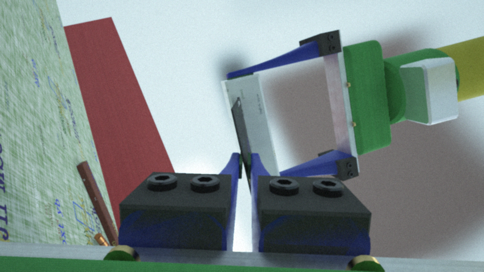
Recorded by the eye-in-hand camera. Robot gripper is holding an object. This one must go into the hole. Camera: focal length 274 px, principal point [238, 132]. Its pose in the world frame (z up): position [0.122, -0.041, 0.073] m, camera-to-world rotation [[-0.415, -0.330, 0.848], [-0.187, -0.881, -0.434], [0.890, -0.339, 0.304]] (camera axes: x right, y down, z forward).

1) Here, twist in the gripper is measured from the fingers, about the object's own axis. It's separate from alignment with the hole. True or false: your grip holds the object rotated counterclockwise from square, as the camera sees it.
True
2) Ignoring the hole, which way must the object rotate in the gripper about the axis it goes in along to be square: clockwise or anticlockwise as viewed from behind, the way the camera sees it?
clockwise
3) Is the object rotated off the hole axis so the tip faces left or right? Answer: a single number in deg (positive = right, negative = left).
10
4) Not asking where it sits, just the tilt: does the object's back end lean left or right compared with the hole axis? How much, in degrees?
10° left
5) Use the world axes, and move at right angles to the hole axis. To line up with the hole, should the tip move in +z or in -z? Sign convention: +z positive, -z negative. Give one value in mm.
0.1
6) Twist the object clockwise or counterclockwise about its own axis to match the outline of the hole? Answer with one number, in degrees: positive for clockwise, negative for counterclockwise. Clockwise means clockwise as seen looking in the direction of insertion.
0
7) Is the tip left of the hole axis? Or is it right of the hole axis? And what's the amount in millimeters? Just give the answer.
0.0 mm
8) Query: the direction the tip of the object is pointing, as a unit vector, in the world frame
[0.88, -0.27, 0.39]
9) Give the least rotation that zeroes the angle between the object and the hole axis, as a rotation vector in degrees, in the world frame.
[2, 9, 3]
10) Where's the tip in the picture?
[246, 133]
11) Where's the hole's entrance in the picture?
[246, 132]
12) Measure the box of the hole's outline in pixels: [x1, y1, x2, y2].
[237, 97, 254, 165]
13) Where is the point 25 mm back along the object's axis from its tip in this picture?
[246, 140]
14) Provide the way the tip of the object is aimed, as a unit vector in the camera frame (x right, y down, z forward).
[0.03, -0.18, 0.98]
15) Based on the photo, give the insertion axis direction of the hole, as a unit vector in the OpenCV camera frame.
[-0.14, -0.18, 0.97]
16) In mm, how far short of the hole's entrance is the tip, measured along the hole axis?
Hard to tell when looking along the axis: roughly 0 to 6 mm. A look from the side would settle it.
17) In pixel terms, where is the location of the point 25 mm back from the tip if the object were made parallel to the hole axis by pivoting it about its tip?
[252, 140]
